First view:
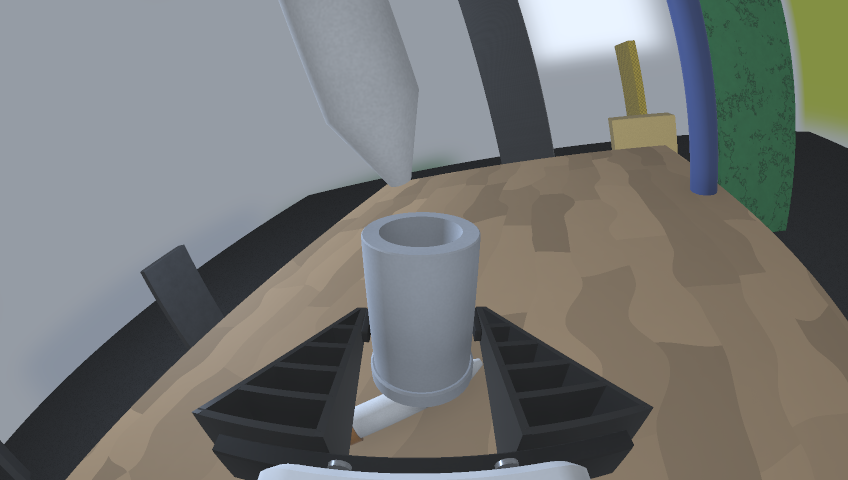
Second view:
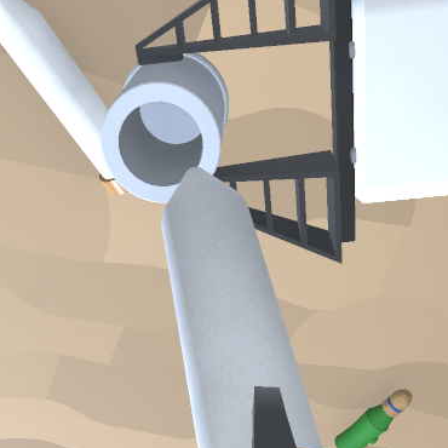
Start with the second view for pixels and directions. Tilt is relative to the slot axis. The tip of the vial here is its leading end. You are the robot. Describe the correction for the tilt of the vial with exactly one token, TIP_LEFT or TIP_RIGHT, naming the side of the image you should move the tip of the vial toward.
TIP_RIGHT

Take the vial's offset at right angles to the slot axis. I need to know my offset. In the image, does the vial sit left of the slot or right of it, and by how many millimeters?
Right of it, 12.0 mm

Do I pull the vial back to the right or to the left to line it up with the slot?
left

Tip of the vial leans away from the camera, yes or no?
No

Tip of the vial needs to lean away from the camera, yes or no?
Yes

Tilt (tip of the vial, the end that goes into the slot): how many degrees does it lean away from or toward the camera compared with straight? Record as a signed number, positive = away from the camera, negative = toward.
-13°
